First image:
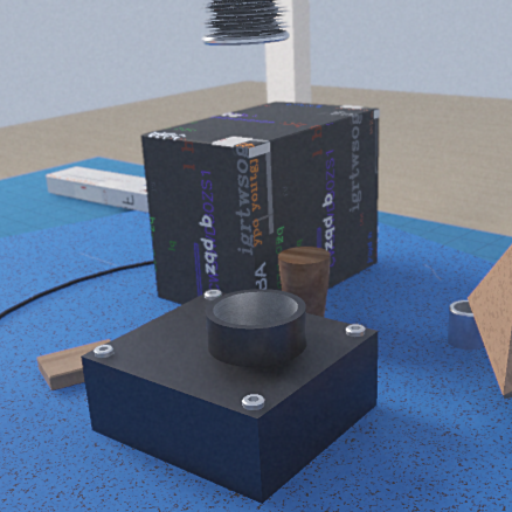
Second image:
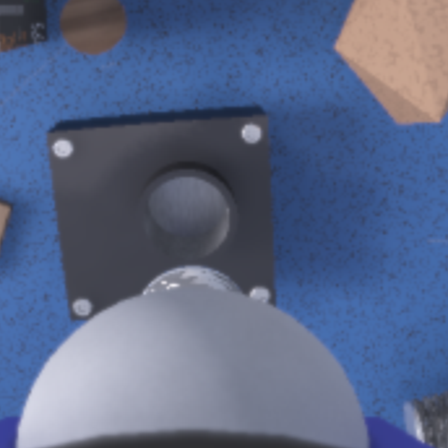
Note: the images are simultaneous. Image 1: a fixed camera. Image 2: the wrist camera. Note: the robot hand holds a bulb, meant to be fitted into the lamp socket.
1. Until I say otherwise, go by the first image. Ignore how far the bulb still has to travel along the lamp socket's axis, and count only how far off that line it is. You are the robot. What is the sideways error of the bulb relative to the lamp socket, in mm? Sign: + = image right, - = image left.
+1.3 mm
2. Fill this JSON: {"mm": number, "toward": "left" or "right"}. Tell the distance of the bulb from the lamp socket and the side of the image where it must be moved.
{"mm": 1.3, "toward": "left"}
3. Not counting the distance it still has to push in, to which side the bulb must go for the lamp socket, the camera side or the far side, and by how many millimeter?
To the far side, 1.3 mm.
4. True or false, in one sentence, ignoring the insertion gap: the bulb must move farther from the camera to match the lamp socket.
True, it must move farther from the camera.
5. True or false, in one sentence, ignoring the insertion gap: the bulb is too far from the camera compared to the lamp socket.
False, it is not too far from the camera.
